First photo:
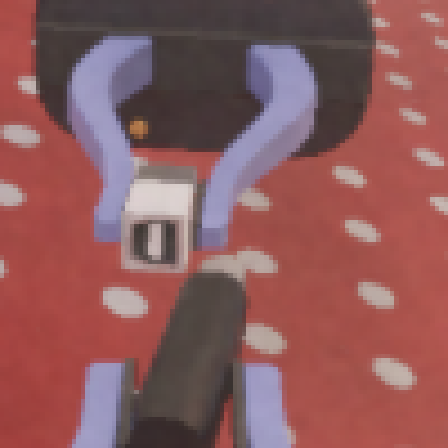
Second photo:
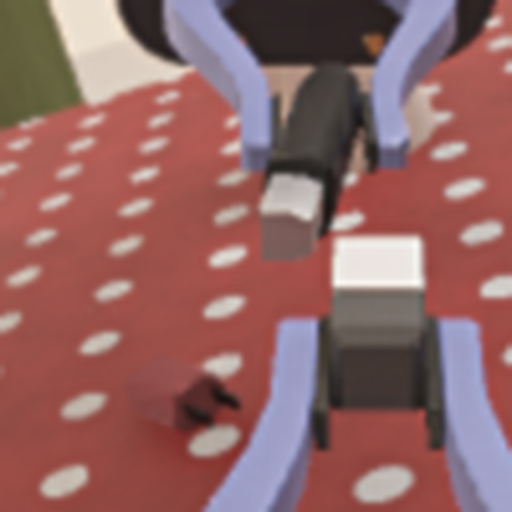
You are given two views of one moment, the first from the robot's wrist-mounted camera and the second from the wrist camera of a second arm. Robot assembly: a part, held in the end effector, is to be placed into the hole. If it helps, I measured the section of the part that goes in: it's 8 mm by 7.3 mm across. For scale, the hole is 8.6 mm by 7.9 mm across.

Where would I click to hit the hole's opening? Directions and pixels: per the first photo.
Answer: [154, 242]
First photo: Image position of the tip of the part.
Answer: [224, 276]
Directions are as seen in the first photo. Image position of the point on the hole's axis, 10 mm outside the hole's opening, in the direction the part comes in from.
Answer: [148, 267]
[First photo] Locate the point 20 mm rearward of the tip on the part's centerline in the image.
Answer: [205, 335]
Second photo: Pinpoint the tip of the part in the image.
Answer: [285, 237]
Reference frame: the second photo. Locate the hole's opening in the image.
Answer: [378, 276]
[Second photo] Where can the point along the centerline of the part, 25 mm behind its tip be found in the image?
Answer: [310, 163]
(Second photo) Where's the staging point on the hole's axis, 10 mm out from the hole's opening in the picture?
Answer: [378, 240]
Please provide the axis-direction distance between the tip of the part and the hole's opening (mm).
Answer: 11.3
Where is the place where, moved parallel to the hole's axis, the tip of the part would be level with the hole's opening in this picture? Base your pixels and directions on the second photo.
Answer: [280, 277]
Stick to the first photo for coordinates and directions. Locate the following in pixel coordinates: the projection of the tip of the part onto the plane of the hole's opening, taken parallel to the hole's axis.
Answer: [228, 247]
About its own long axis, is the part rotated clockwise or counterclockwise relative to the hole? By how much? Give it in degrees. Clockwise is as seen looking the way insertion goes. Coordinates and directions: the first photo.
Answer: 1° counterclockwise
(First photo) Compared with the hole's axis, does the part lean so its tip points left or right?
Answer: Right
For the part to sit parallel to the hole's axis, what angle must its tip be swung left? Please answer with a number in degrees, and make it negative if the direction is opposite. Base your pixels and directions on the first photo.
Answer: 5
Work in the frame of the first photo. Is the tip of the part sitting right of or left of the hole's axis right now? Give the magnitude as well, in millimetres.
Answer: 12.8 mm right
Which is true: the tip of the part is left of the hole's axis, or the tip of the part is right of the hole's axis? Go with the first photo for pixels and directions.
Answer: Right
